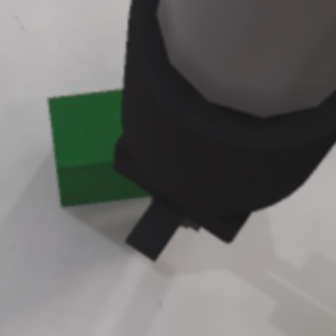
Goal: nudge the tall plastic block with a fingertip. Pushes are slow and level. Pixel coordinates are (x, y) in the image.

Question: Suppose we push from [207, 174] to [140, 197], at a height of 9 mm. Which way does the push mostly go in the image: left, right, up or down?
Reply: left

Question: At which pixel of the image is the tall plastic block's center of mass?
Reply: [109, 149]

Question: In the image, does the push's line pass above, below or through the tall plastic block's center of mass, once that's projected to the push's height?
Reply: Below it

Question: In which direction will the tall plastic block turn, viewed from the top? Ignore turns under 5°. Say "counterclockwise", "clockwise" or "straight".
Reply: clockwise
